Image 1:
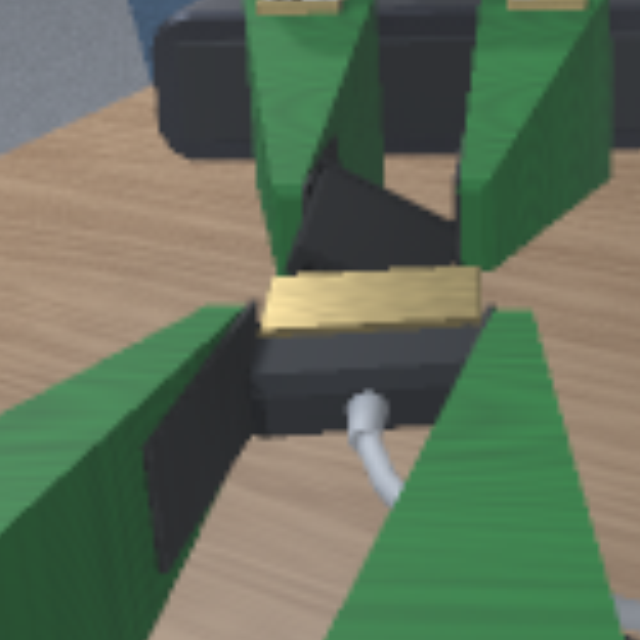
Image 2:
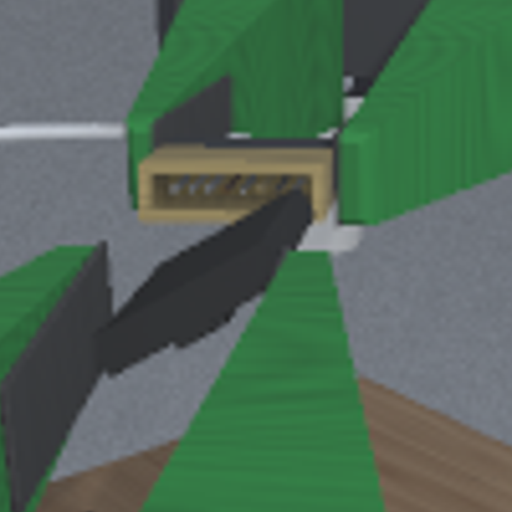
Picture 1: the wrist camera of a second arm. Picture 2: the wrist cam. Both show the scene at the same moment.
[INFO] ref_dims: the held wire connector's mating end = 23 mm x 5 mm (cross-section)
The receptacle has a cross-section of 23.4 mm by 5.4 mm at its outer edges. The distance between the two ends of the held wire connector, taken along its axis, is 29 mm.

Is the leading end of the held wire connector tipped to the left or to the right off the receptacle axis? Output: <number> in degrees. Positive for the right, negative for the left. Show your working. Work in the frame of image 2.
Leading end at [237, 240]
20 mm back along its center line: [202, 287]
If it were straight, that would be at [208, 278]
The difference has a component of 6.5 px to the left
At about 8.09 px/mm, that's 6.5 / 8.09 = 0.8 mm
Its rear end leans asin(0.8 / 20) = 2° that way, so its leading end points to the right
=> 2
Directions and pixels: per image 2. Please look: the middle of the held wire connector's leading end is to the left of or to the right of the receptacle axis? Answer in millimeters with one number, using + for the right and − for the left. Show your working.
Leading end at [237, 240], receptacle at [232, 192]
Gap along the axis ≈ 9.2 mm
Pushed straight in, it lands at [249, 224]
Its miss has a component of 16.4 px to the right
Scale that way ≈ 6.95 px/mm
Offset = 16.4 / 6.95 = 2.4 mm
=> 2.4
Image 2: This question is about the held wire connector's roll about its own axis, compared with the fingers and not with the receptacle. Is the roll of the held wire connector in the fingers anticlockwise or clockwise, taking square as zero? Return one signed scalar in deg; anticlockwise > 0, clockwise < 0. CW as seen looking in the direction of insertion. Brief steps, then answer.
Across its leading end, its midline runs from [228, 224] to [247, 255]
Square in the fingers, that would run from [237, 222] to [238, 257]
So it's rolled about 31° anticlockwise
=> 31
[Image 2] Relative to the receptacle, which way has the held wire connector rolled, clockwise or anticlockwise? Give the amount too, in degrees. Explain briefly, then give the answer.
Across its leading end, its midline runs from [228, 224] to [247, 255]
Matched to the receptacle, that would run from [237, 222] to [238, 257]
So it's rolled about 31° anticlockwise
=> Anticlockwise, 31°
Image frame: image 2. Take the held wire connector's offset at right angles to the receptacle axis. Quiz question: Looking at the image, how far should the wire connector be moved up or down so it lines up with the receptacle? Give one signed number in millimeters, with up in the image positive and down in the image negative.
+4.7 mm
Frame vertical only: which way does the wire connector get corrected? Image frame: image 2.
Toward the top
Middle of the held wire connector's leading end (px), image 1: [367, 294]
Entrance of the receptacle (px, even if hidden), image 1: [378, 299]
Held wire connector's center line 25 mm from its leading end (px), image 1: [384, 216]
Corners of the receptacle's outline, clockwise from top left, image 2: [150, 173], [313, 174], [313, 211], [150, 210]
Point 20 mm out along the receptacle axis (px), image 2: [204, 224]
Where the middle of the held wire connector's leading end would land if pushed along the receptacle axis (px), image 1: [362, 331]
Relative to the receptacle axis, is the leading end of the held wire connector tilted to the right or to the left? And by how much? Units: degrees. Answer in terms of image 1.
Left, 3°
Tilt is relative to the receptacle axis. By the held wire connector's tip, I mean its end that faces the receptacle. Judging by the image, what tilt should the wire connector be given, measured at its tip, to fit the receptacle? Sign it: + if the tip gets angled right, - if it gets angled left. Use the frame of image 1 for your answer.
3°
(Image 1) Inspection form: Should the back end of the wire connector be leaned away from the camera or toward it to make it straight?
The back end should be leaned 3° toward the camera.
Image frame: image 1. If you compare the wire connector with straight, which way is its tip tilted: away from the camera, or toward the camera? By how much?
Toward the camera, 3 degrees
